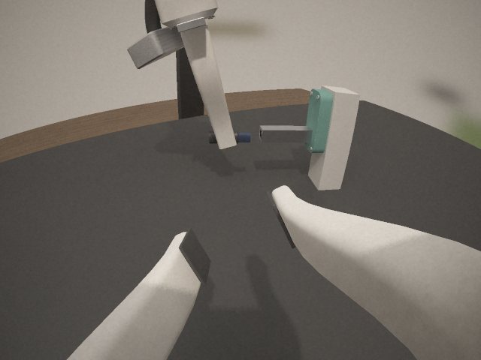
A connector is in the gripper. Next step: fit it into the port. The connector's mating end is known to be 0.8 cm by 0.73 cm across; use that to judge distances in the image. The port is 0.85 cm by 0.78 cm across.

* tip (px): (250, 137)
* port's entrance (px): (260, 133)
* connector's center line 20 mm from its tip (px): (229, 137)
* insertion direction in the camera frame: [0.99, -0.03, 0.12]
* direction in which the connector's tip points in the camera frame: [1.00, 0.01, 0.02]
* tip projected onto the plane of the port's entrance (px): (262, 137)
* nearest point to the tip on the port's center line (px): (249, 134)
